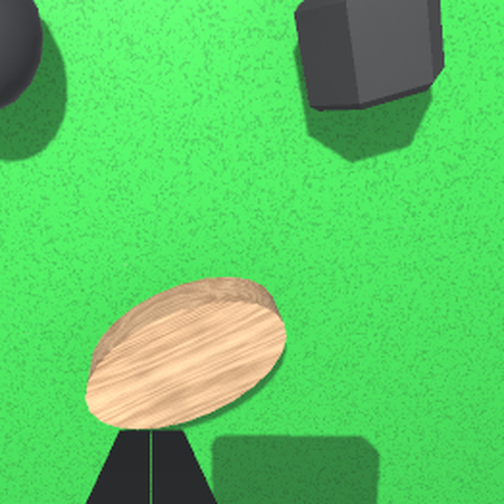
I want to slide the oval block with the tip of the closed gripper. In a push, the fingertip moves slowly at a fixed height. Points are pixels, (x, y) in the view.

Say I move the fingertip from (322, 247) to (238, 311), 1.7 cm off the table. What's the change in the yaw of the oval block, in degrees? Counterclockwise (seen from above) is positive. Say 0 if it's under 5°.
0
